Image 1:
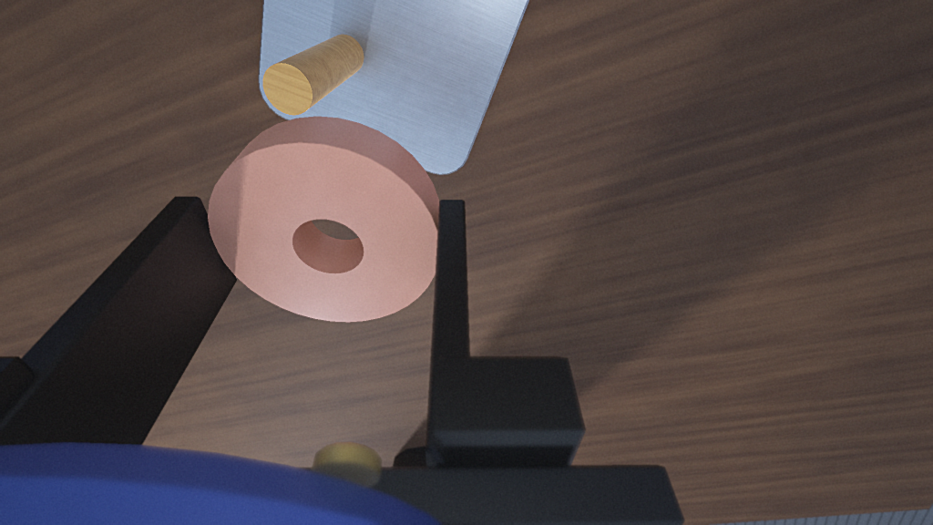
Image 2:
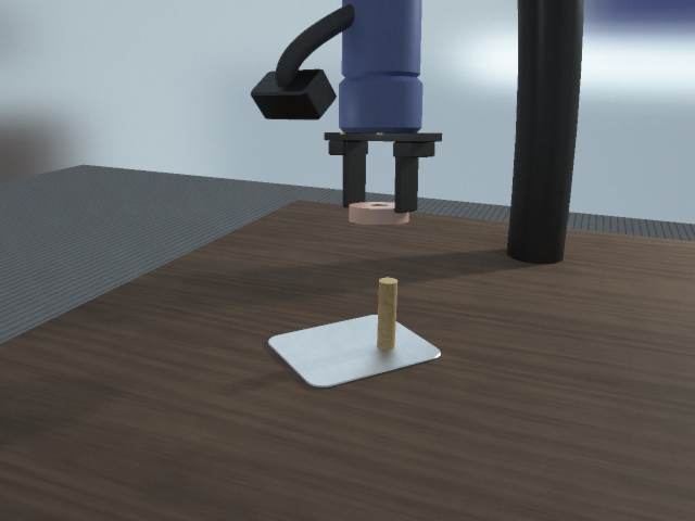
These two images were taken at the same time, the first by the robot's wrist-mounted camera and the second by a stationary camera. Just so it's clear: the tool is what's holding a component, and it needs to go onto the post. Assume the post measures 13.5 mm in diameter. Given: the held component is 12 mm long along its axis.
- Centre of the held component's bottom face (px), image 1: [340, 214]
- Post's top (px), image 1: [287, 90]
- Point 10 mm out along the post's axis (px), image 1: [271, 100]
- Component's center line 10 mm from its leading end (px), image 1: [330, 242]
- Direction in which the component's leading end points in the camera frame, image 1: [-0.02, -0.65, 0.76]
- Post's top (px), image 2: [388, 280]
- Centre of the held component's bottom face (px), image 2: [378, 220]
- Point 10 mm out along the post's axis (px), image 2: [388, 267]
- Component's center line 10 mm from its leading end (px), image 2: [378, 207]
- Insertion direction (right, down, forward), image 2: [-0.02, 0.95, 0.32]
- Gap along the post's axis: 36.8 mm
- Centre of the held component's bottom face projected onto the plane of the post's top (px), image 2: [377, 267]
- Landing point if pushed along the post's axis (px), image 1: [379, 152]
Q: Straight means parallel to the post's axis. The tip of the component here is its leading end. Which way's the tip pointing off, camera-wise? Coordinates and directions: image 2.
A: Toward the camera.
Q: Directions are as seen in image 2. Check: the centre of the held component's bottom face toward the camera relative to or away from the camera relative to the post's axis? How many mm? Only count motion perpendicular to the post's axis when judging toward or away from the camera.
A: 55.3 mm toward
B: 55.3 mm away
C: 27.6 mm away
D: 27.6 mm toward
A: C
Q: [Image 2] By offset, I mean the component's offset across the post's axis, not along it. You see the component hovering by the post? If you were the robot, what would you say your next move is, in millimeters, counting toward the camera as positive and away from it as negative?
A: +27.6 mm
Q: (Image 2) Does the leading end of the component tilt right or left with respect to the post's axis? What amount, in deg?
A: Right, 1.2 degrees
